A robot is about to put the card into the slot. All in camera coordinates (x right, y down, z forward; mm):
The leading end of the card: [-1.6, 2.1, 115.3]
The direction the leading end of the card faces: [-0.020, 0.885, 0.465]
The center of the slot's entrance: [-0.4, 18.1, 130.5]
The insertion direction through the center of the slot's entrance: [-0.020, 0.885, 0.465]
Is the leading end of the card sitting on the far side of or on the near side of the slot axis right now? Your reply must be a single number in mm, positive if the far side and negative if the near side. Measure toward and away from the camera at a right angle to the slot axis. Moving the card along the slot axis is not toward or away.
-6.0

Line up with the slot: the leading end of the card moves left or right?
right

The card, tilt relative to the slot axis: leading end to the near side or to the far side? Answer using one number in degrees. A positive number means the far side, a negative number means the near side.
0
